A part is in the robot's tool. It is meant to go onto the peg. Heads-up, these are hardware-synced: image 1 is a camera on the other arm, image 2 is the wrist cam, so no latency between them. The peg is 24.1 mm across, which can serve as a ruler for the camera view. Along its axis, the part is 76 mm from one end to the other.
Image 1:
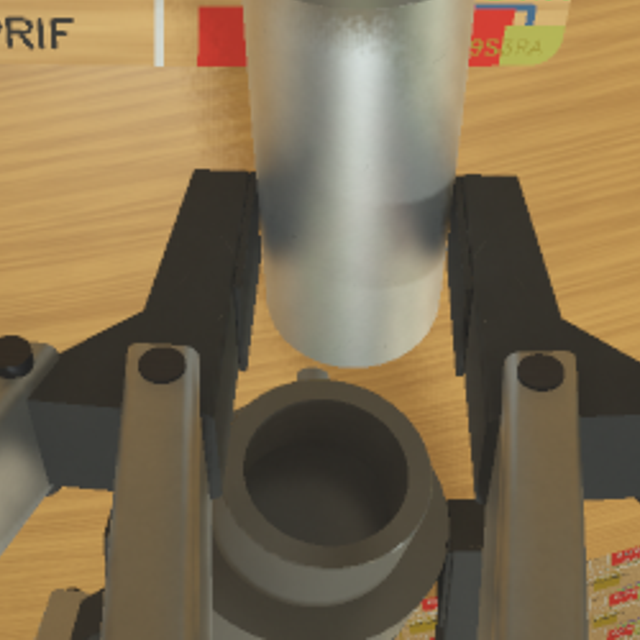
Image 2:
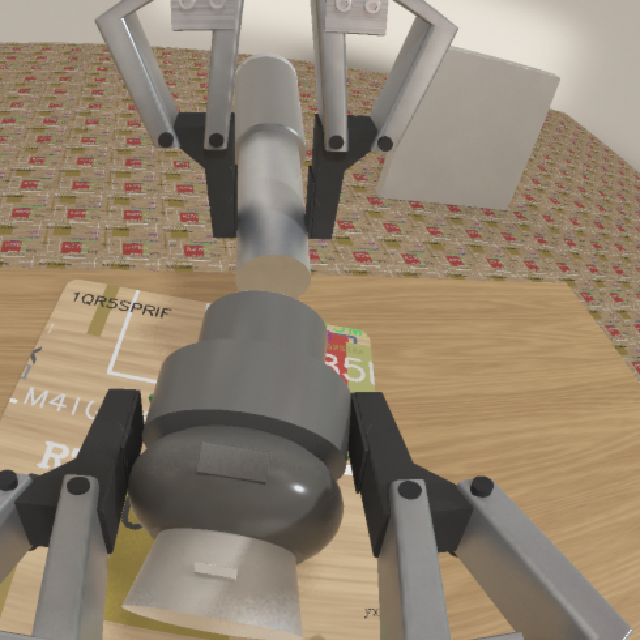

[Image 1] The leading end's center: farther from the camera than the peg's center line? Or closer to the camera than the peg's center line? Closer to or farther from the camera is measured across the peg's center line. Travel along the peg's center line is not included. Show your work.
Image 1: leading end at (326, 470), peg at (353, 293)
Image 2: leading end at (265, 330), peg at (273, 280)
Let g be the gap along the axis, d the offset away from image 1's camera, and s the offset to the right in image 1
s ≈ -3.7 mm
In image 1 it looks 27.9 mm out along the axis: 0.55 g - 0.83 d - 0.02 s = 27.9
In image 2 it looks 13.1 mm out along the axis: 0.76 g + 0.65 d + 0.05 s = 13.1
Solving: g = 29.5 mm, d = -14.0 mm
Answer: Closer
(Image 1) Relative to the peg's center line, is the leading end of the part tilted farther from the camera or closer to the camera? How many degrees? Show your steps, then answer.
Leading end at (326, 470)
50 mm back along its center line: (290, 570)
If it were straight, that would be at (328, 573)
The difference has a component of 1.2 px farther from the camera
At about 4.72 px/mm, that's 1.2 / 4.72 = 0.3 mm
Its back end leans asin(0.3 / 50) = 0° that way
Answer: 0°
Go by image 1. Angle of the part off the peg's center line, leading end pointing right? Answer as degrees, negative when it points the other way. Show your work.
Leading end at (326, 470)
50 mm back along its center line: (290, 570)
If it were straight, that would be at (328, 573)
The difference has a component of 38.3 px left
At about 5.27 px/mm, that's 38.3 / 5.27 = 7.3 mm
Its back end leans asin(7.3 / 50) = 8° that way, so its leading end points right
Answer: +8
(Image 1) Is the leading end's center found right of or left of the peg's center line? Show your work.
Leading end at (326, 470), peg at (353, 293)
Gap along the axis ≈ 29.4 mm
Pushed straight on, it lands at (325, 380)
Its miss has a component of 27.5 px left
Scale that way ≈ 7.4 px/mm
Offset = 27.5 / 7.4 = 3.7 mm
Answer: Left
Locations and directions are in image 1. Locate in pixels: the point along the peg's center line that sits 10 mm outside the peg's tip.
(352, 331)
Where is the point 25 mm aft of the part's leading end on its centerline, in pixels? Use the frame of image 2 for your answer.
(250, 413)
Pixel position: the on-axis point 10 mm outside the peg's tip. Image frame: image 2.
(273, 305)
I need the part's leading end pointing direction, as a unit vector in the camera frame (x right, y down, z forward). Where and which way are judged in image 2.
[0.17, -0.76, 0.63]
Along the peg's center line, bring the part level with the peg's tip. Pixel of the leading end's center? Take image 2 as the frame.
(263, 249)
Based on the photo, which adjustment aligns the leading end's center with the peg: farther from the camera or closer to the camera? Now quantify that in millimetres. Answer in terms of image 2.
14.2 mm farther
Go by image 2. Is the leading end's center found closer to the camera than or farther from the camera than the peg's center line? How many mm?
14.2 mm closer
